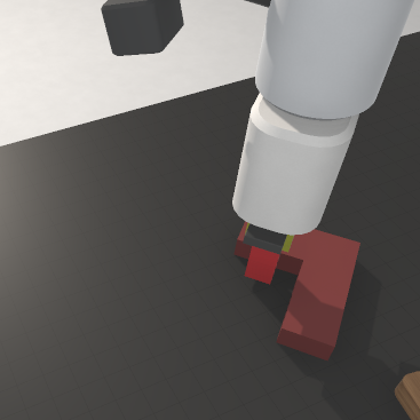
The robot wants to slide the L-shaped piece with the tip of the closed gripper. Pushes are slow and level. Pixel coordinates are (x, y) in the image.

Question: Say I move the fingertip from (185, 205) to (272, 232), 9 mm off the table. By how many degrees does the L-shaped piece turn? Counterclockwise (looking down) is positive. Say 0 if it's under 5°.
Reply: -11
